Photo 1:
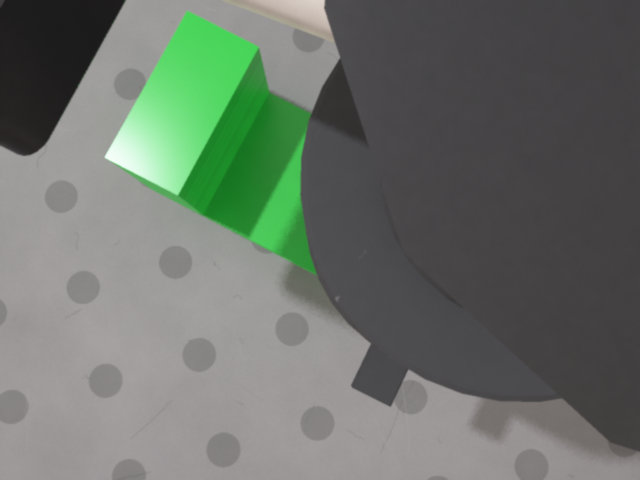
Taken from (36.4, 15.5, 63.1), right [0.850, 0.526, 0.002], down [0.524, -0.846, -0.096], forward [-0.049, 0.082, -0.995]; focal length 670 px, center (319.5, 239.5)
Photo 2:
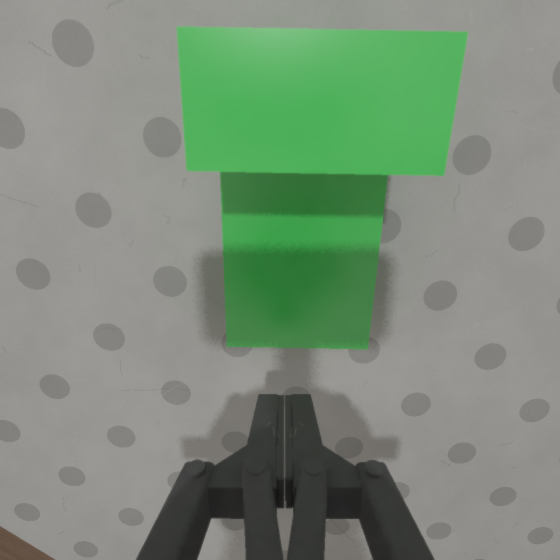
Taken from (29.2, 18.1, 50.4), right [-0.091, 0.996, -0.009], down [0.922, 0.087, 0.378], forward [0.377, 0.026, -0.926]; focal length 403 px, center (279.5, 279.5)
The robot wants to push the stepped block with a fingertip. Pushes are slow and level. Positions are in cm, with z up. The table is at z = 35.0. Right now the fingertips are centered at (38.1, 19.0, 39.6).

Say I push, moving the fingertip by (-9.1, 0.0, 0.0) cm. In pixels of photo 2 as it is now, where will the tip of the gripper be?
(318, 112)

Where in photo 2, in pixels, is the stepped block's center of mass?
(305, 173)

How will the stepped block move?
It slides along with almost no turn.
